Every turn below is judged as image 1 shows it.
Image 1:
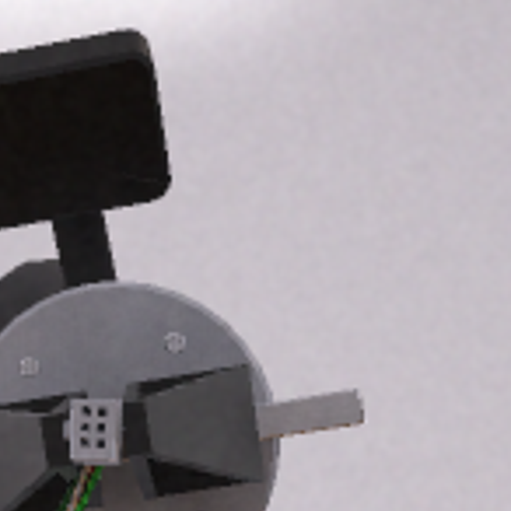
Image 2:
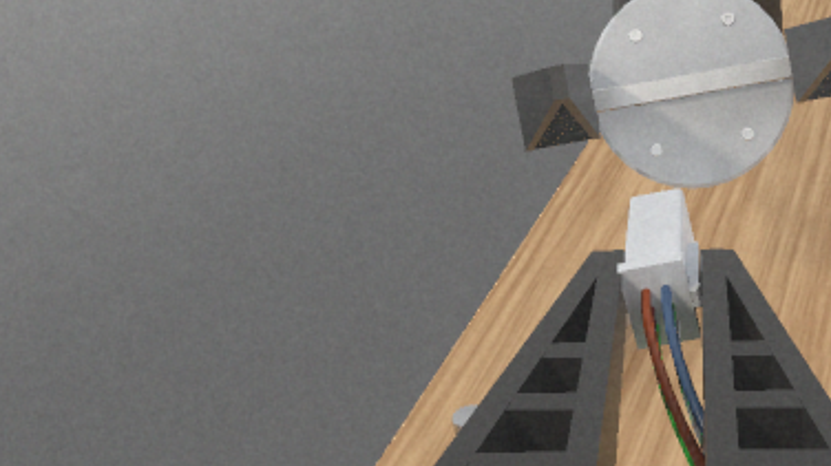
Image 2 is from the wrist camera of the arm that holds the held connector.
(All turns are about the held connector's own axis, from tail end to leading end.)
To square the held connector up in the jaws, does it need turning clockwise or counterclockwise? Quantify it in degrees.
11.1° counterclockwise
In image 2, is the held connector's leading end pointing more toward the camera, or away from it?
Away
